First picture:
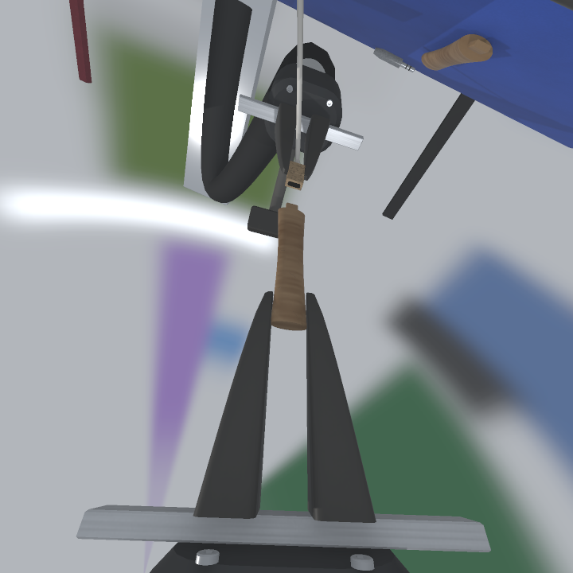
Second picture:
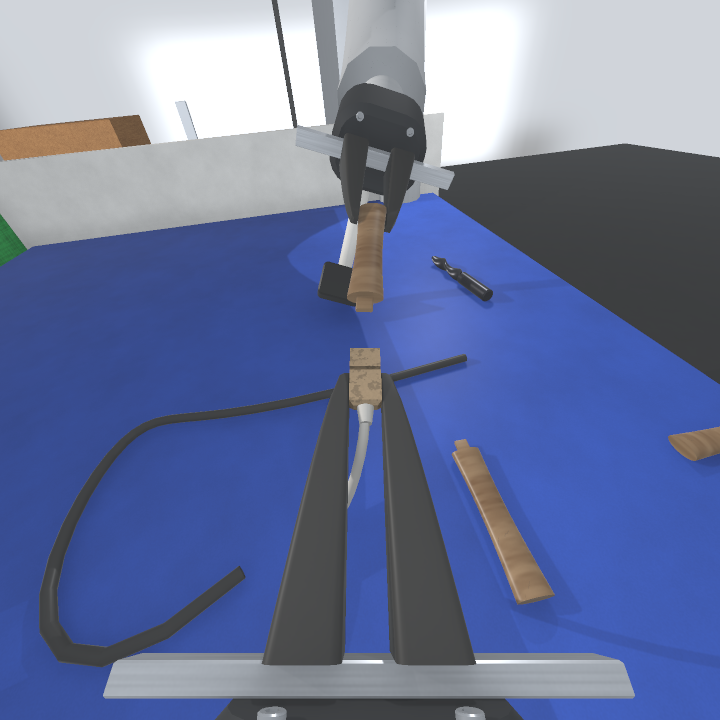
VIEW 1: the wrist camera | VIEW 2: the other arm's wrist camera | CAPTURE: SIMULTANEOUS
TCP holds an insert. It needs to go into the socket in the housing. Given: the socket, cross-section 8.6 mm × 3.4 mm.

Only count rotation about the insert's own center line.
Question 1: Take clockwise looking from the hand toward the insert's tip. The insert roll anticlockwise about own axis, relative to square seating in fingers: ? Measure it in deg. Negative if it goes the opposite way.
-16
